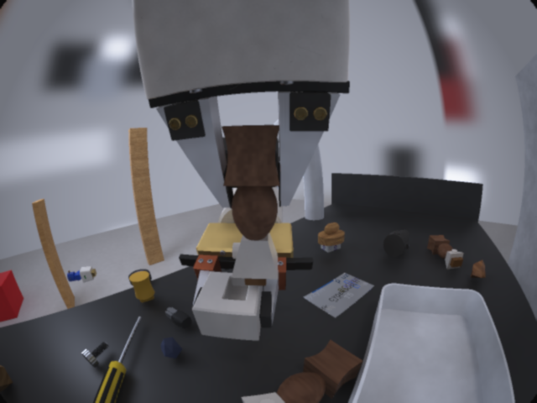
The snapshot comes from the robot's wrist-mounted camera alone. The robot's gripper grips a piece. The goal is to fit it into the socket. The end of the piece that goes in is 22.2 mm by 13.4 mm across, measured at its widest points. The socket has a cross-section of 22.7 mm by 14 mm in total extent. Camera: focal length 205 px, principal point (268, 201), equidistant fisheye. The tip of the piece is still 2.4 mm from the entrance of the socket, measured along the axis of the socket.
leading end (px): (256, 275)
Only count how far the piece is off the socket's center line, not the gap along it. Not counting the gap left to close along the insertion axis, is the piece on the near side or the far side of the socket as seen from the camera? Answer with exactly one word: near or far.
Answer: far
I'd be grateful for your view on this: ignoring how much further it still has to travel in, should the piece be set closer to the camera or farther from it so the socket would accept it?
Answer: closer
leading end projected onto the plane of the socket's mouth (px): (256, 278)
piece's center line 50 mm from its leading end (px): (254, 205)
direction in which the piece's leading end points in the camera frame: [0.00, 0.96, 0.28]
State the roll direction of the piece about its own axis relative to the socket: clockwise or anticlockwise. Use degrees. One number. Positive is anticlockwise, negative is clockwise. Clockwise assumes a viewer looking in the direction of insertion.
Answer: 1.8
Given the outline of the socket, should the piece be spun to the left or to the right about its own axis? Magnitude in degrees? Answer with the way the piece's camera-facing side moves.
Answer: left, 1.8°
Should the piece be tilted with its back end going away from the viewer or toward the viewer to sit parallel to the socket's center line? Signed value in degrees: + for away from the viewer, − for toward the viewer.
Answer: -1.0
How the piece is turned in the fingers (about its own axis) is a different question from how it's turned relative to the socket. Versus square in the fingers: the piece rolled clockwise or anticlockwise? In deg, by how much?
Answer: 0.0°
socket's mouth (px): (237, 287)
